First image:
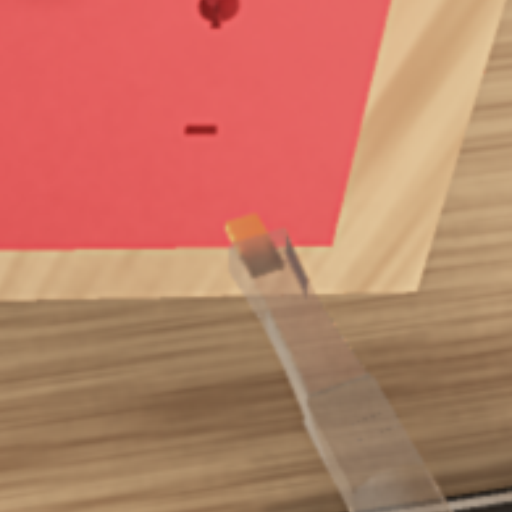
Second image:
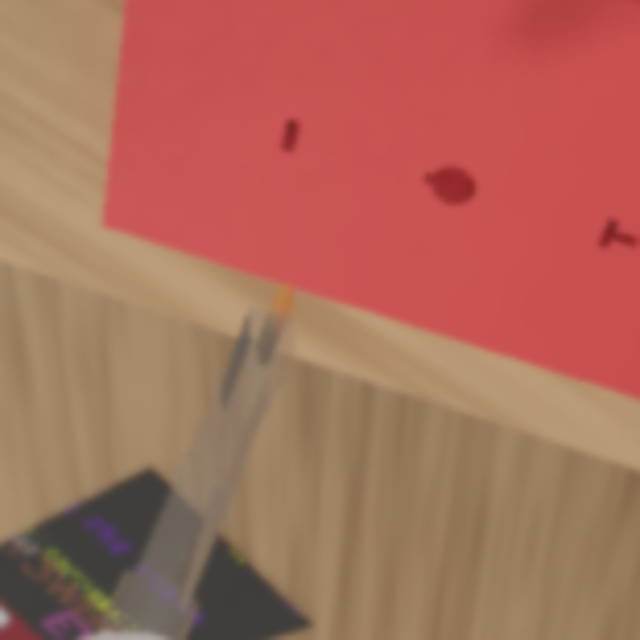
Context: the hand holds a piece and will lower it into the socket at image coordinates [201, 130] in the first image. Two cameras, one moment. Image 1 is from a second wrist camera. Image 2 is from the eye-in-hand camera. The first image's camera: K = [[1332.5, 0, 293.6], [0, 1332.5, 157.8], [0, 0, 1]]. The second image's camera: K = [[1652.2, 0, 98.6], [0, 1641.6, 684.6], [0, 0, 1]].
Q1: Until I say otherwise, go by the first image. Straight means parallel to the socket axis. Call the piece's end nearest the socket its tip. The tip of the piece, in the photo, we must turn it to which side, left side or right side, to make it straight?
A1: right

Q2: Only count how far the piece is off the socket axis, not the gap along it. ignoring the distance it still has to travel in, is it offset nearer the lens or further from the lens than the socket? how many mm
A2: nearer the lens, 7.0 mm

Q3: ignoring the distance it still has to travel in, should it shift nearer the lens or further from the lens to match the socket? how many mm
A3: further from the lens, 7.0 mm

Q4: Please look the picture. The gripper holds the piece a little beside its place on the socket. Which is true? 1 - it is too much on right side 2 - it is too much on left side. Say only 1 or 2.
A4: 1

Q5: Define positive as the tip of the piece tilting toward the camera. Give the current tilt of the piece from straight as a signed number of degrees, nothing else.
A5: 3.7
